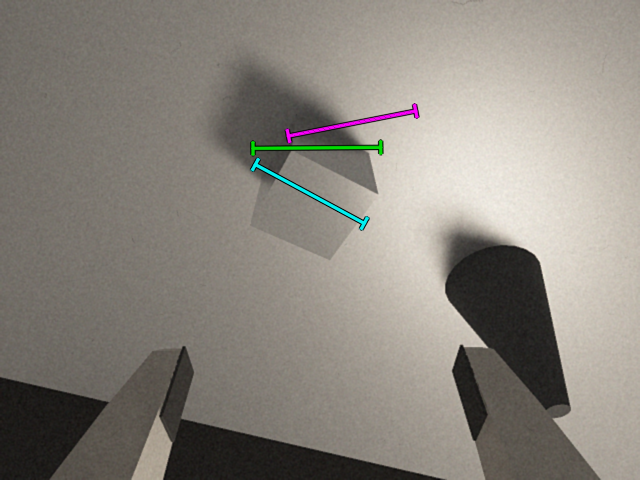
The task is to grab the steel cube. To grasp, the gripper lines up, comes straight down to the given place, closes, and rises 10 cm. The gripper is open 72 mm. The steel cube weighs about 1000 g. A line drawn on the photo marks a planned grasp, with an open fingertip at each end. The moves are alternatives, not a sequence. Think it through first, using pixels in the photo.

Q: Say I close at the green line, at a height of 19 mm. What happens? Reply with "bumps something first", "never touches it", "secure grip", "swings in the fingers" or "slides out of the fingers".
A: Open fingertips: [252, 148] and [380, 147]
Way in: clear.
The fingers overlap it by 32 mm from their tips.
They meet a corner or a slope.
That's too steep for friction to hold.
Answer: slides out of the fingers

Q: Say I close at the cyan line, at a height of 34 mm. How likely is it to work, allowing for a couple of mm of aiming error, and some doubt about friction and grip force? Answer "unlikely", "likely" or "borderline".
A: Open fingertips: [255, 164] and [364, 223]
Way in: clear.
The fingers overlap it by 16 mm from their tips.
Width at the pads: 50 mm
Once gripped, the pads press on it head-on.
Weight: about 1000 g
Center of mass: [313, 187], 1 mm horizontally from the middle of where it's gripped
The pads can hold that.
Answer: likely
